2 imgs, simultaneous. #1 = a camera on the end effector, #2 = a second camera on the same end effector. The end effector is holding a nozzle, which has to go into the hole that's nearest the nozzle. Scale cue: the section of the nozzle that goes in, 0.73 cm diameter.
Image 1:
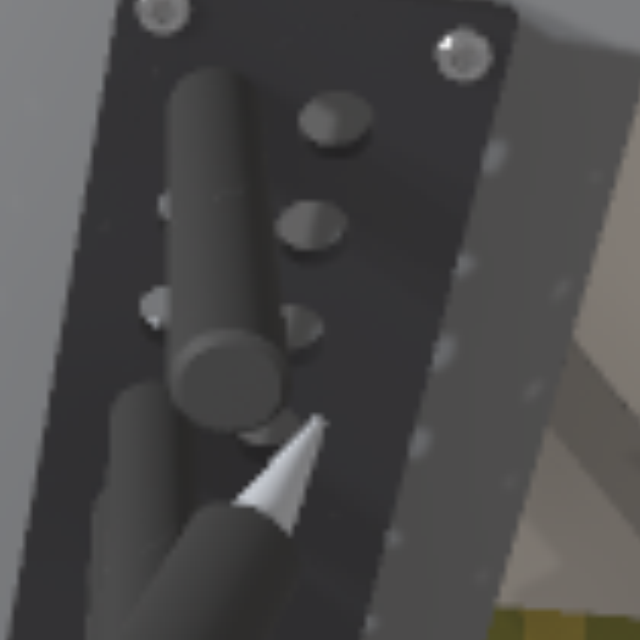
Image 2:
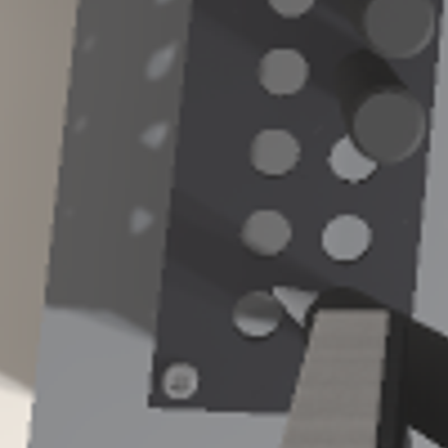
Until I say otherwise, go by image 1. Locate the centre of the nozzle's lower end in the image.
[318, 422]
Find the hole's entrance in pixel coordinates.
[312, 233]
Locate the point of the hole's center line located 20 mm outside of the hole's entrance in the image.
[324, 311]
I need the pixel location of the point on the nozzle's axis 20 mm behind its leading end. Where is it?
[260, 523]
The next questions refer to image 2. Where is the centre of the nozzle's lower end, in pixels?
[277, 290]
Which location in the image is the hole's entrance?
[265, 235]
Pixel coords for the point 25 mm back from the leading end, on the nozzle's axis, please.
[337, 326]
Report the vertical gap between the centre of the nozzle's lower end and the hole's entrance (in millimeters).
43.9
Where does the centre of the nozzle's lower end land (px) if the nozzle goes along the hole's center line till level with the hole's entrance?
[278, 233]
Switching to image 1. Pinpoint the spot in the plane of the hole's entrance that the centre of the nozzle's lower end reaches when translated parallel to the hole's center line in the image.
[294, 233]
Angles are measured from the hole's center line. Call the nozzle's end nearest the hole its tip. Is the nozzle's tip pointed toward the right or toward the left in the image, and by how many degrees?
Toward the right, 20°
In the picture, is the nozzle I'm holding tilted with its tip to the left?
No
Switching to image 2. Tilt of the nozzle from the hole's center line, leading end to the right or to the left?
left
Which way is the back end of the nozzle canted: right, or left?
It's canted right.
